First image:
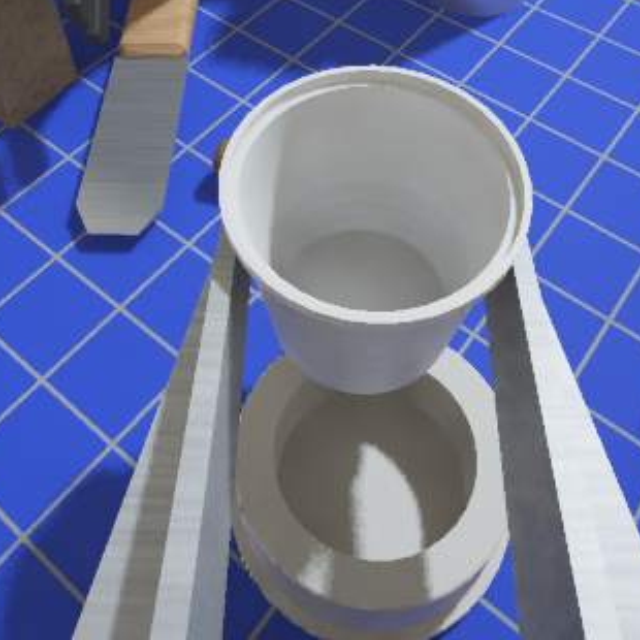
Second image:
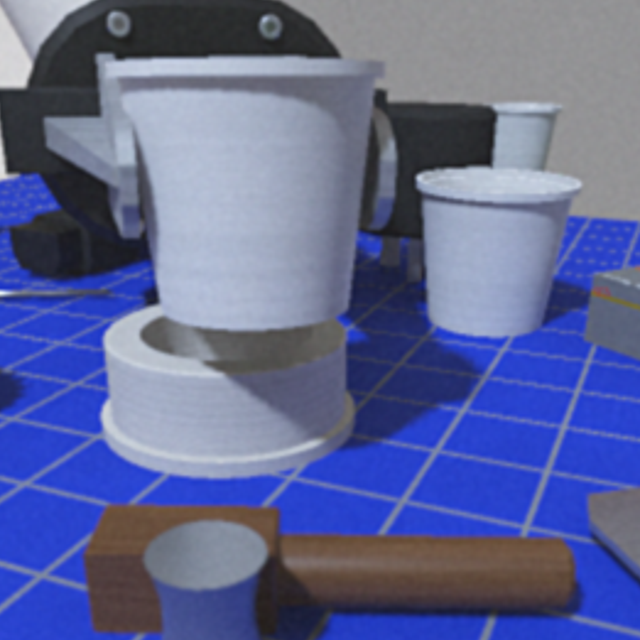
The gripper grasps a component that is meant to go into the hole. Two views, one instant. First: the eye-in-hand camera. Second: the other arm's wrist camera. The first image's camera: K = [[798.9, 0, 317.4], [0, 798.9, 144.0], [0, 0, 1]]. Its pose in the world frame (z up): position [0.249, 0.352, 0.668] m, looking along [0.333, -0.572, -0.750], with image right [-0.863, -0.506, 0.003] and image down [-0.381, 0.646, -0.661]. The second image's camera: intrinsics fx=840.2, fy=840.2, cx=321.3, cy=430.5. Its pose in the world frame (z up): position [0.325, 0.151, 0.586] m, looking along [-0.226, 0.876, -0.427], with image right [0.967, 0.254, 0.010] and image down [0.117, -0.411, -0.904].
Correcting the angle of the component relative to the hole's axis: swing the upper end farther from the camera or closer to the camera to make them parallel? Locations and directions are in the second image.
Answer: Closer

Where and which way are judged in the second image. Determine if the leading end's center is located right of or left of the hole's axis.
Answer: Right

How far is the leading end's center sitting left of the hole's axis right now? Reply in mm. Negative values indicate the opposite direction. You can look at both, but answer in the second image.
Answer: -5.6

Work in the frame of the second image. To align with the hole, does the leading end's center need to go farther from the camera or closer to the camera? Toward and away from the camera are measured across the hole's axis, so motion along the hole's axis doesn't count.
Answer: Farther

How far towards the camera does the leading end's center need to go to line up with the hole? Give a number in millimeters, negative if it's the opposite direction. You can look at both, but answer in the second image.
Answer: -20.5

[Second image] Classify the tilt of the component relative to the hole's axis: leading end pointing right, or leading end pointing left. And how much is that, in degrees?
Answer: Right, 1 degree
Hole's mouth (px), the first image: [374, 449]
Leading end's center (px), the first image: [362, 305]
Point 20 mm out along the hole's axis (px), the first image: [382, 399]
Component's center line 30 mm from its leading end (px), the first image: [371, 213]
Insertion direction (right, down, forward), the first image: [0.00, 0.66, 0.75]
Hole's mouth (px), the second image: [226, 330]
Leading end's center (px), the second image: [256, 305]
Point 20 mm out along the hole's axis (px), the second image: [222, 230]
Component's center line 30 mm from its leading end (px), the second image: [249, 122]
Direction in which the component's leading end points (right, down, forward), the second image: [0.01, 0.93, 0.37]
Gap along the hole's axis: 11.2 mm
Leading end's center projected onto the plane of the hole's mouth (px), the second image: [257, 365]
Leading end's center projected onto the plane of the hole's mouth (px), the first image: [359, 336]

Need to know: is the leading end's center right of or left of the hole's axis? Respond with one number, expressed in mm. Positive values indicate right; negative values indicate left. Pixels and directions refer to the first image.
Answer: -5.0

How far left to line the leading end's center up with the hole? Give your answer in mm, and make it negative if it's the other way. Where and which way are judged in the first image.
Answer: -5.0
